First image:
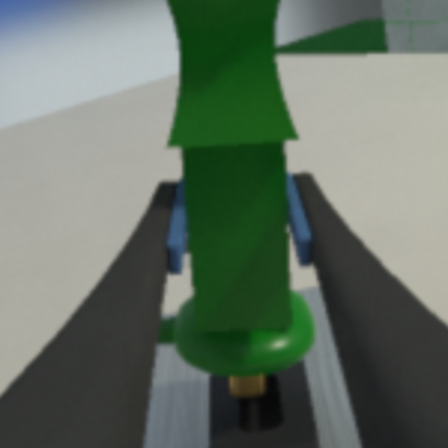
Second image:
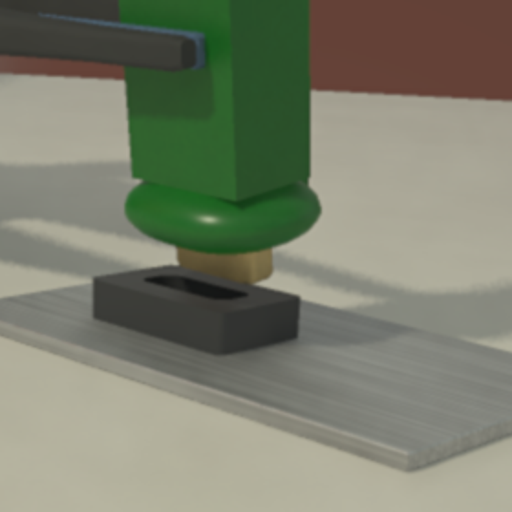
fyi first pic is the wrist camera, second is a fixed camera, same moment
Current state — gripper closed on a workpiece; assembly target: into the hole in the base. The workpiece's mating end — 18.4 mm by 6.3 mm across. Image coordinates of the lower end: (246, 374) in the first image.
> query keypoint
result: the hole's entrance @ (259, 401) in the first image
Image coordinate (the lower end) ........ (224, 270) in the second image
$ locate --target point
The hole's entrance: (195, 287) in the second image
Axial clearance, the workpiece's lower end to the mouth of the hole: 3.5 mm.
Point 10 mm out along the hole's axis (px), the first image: (250, 356)
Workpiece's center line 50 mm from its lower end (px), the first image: (231, 125)
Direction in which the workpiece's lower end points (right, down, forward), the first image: [0.06, 0.94, 0.34]
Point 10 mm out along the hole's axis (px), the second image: (197, 227)
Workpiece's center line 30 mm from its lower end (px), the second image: (216, 84)
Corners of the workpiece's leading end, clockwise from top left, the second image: (175, 265), (200, 256), (274, 276), (249, 285)
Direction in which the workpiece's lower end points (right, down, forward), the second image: [0.04, 0.87, 0.50]
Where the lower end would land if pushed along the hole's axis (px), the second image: (223, 291)
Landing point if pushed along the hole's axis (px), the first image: (249, 389)
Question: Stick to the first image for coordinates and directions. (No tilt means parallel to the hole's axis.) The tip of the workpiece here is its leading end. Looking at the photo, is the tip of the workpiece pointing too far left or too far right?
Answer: It's pointing too far left.
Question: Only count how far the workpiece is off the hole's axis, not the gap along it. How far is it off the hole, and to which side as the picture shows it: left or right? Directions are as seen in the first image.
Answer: 1.3 mm to the left
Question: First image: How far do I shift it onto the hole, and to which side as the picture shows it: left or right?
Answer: 1.3 mm to the right
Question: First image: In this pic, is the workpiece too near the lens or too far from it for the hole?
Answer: Too far
